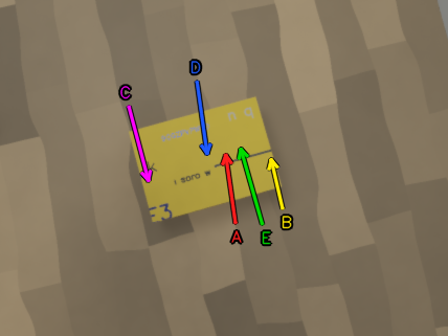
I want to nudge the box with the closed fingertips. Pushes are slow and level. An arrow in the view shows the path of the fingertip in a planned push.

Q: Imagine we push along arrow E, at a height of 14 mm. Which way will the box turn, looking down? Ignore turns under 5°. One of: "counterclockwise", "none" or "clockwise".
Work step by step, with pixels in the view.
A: The push goes from [262, 223] to [240, 149].
In the view, it goes mostly up.
The center of mass is at [206, 160].
The push's line passes right of the center of mass.
Pushing up, right of the center of mass, turns it counterclockwise.
Answer: counterclockwise
